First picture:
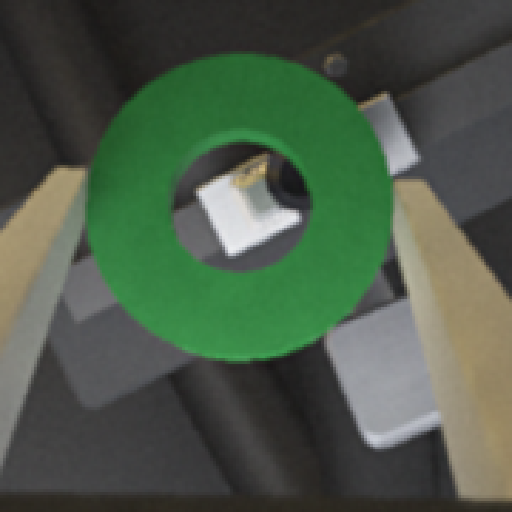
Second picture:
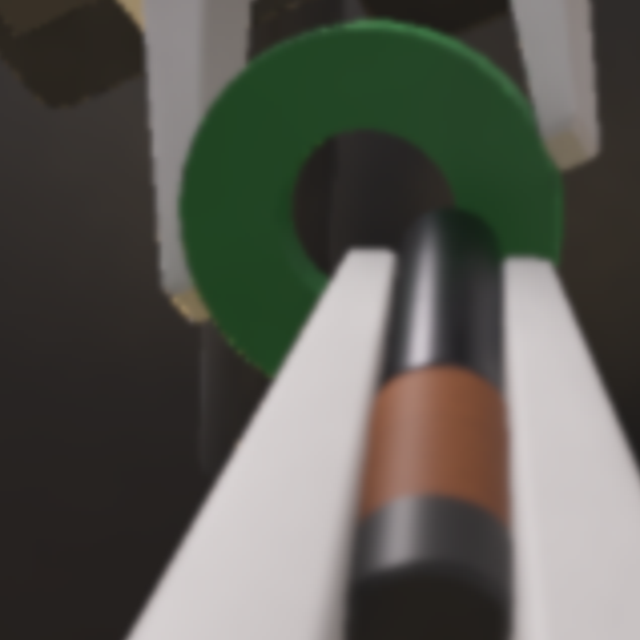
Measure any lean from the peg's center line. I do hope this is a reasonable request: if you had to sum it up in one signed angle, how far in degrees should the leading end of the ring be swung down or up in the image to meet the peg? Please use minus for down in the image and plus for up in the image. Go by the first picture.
+12.7°
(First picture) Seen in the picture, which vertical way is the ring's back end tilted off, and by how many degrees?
Up, 12.7°
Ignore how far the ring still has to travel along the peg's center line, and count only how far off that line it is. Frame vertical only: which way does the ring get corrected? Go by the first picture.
Toward the top
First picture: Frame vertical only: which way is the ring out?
Toward the bottom
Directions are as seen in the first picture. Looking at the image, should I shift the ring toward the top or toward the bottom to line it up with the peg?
Shift it toward the top of the image.
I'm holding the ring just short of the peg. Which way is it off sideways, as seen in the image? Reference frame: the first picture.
Left.
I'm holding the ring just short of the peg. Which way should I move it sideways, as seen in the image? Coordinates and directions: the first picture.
Right.
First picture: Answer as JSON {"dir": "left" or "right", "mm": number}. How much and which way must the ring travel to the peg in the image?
{"dir": "right", "mm": 7.5}
